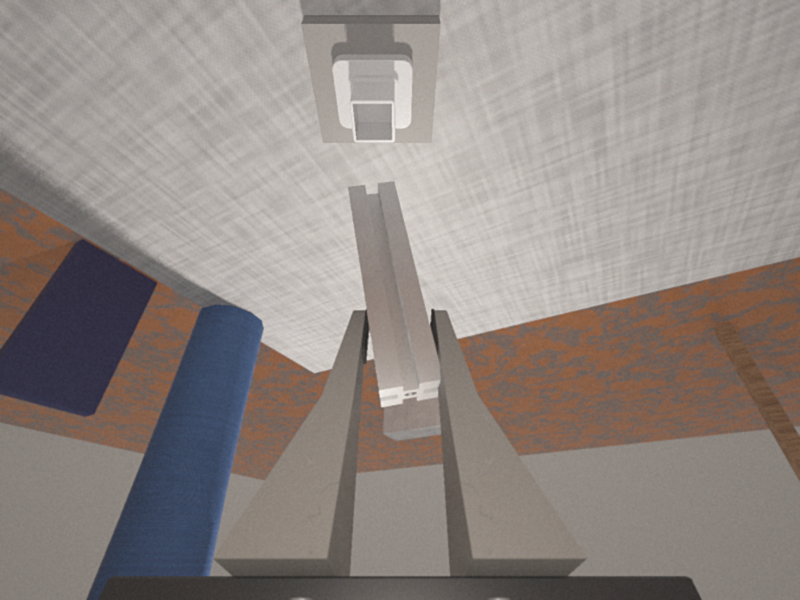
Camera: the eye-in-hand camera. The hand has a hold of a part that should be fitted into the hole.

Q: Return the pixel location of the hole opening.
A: (373, 122)

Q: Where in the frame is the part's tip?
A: (372, 201)

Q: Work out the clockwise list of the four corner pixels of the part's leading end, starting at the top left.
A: (347, 186), (394, 181), (394, 214), (352, 219)

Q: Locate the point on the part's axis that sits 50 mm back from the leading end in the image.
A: (391, 295)

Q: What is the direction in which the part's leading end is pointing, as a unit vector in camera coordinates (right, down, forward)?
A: [-0.18, -0.85, 0.49]

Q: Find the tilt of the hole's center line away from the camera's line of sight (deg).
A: 29°

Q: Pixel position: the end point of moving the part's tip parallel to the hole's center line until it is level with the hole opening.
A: (377, 119)

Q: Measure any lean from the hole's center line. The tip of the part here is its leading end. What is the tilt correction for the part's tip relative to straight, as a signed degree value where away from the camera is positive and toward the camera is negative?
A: +4°

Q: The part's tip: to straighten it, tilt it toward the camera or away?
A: Away, by 4°.

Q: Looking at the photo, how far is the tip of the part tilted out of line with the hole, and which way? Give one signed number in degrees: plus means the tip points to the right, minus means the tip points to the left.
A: -11°

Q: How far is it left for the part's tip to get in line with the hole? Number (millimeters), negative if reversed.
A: 2.4

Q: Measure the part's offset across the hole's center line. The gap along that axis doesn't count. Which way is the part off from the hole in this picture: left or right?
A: right

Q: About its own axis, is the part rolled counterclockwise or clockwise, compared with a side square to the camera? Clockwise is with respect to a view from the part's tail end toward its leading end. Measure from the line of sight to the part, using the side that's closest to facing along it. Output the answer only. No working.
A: clockwise

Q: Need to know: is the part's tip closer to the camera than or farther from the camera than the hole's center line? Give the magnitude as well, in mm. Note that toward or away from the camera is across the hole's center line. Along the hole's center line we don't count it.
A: closer, 2.4 mm

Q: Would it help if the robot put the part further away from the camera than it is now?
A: Yes

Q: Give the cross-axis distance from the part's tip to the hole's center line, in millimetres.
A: 3.4 mm
